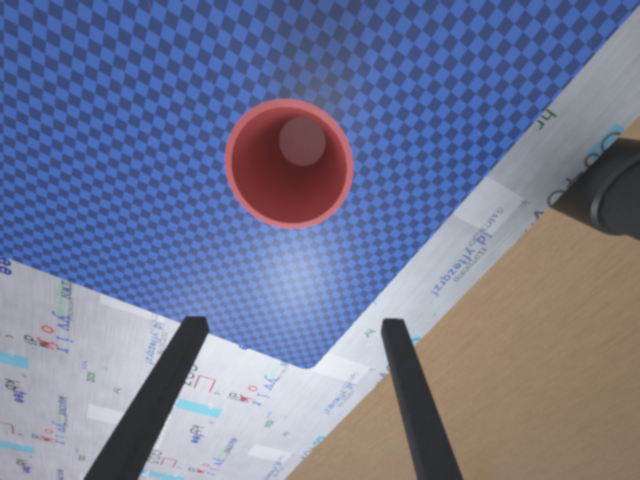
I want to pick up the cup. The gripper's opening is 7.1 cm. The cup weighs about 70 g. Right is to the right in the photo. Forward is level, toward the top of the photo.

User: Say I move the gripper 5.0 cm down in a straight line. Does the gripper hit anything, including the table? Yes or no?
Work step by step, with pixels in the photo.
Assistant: Path of the gripper's tip: [294, 325] to [302, 259]
Height above the table: 18.1 cm to 13.1 cm
Nothing is in the way.
Answer: No
